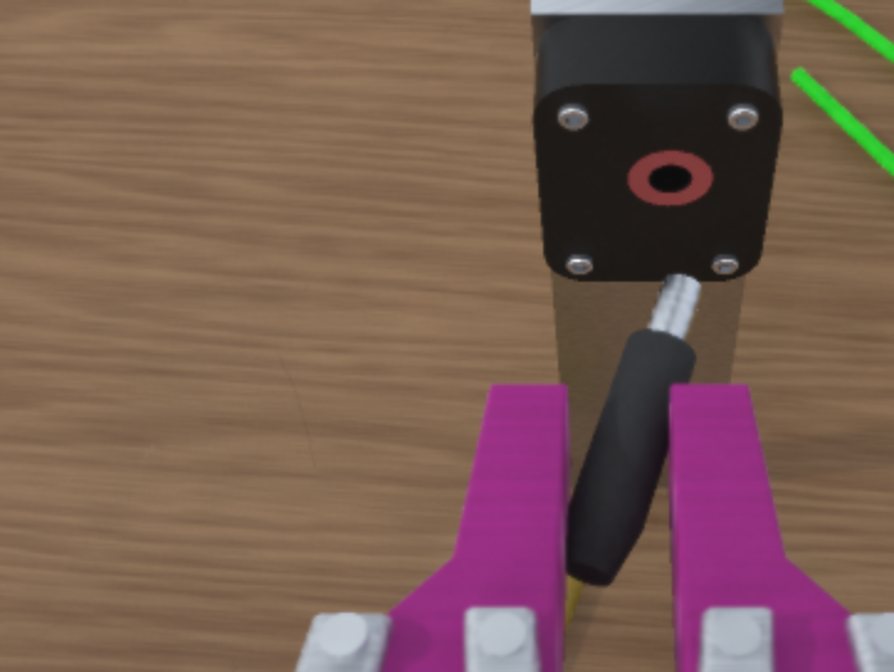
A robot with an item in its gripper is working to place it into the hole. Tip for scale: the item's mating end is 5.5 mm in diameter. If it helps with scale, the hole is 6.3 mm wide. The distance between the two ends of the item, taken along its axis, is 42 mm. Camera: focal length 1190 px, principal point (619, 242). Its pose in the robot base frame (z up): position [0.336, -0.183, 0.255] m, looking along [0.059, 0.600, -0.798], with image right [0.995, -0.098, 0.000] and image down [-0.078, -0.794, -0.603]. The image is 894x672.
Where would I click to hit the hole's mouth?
(670, 178)
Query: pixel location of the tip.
(684, 282)
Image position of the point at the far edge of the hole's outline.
(670, 192)
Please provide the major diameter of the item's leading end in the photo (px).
29 px
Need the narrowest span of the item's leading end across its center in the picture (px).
16 px
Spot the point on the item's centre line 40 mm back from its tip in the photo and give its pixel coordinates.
(591, 559)
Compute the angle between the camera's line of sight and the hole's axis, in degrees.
49.9 deg
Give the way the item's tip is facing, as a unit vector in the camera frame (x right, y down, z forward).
[0.29, -0.77, 0.57]
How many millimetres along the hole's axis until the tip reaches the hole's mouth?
17.3 mm
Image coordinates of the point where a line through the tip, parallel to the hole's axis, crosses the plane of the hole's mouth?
(680, 182)
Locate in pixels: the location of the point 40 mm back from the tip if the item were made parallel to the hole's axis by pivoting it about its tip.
(696, 572)
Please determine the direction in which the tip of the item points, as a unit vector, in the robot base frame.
[0.39, 0.92, 0.01]
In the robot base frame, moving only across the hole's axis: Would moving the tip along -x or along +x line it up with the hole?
-x
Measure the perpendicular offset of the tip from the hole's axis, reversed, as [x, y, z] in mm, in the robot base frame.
[-1.5, 0.1, 0.7]
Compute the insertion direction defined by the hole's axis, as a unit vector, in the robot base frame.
[0.10, 1.00, 0.00]
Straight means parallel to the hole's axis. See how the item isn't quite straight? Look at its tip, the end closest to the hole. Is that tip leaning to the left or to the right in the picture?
Right
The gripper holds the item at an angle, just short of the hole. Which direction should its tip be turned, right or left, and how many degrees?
Left, 17.1 degrees
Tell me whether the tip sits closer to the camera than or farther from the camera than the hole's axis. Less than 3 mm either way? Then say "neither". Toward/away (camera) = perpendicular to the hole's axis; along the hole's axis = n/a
neither
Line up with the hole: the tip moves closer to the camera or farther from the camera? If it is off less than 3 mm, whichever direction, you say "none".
none
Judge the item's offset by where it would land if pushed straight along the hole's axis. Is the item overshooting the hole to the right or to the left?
right
